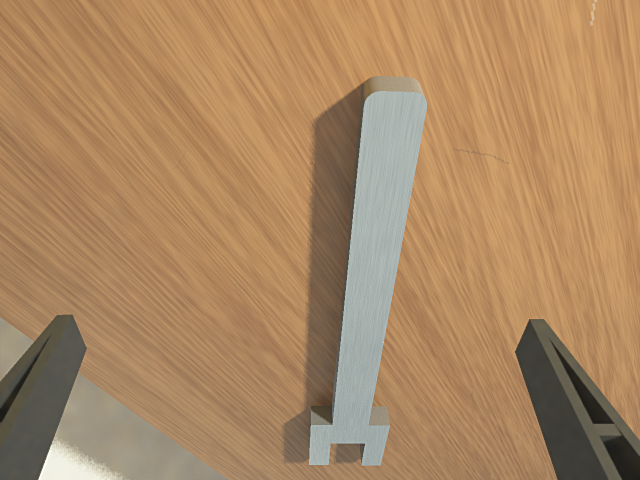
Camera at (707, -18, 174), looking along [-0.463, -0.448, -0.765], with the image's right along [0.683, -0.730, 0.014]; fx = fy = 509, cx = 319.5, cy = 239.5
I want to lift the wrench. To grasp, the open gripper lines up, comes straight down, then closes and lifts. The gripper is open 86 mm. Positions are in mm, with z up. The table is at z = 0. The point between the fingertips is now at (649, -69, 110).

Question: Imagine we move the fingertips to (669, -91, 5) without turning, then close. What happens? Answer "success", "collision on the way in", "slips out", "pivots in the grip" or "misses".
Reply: pivots in the grip

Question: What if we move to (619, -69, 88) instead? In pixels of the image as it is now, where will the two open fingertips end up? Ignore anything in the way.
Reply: (55, 320) and (395, 323)

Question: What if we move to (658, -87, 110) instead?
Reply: (182, 348) and (606, 351)

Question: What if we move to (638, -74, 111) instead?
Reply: (77, 371) and (492, 373)
